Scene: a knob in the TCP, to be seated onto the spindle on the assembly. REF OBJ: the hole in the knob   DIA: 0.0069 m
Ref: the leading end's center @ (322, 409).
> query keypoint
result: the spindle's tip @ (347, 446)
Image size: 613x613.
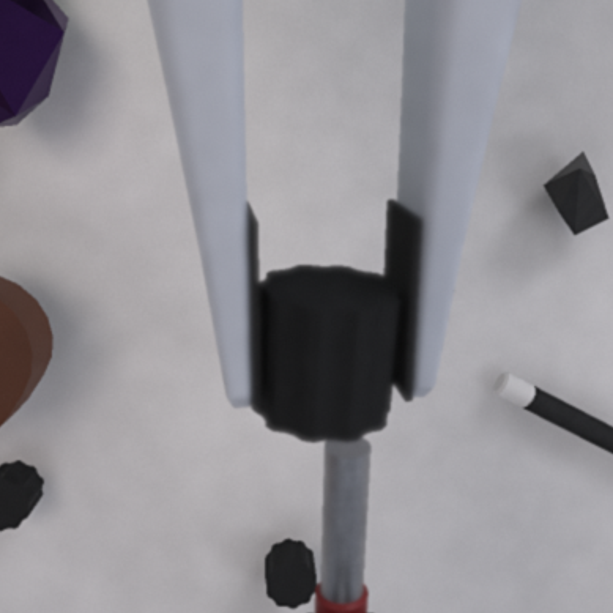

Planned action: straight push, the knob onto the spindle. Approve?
No. Tilt the knob's tail end 2° left, pivoting on its leading end. Move the knob 3.6 mm right and 3.3 mm to the far side. Then slide it straight on.
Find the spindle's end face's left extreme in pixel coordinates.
(324, 445)
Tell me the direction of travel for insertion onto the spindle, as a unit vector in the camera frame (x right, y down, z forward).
[-0.03, 0.91, 0.41]
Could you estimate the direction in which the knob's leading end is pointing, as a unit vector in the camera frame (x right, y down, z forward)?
[-0.07, 0.91, 0.40]
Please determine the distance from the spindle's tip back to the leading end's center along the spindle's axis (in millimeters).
7.5 mm
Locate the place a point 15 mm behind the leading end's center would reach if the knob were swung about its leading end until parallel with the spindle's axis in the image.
(325, 302)
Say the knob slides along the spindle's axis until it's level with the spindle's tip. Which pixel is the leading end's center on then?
(321, 457)
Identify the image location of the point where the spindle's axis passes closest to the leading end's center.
(349, 398)
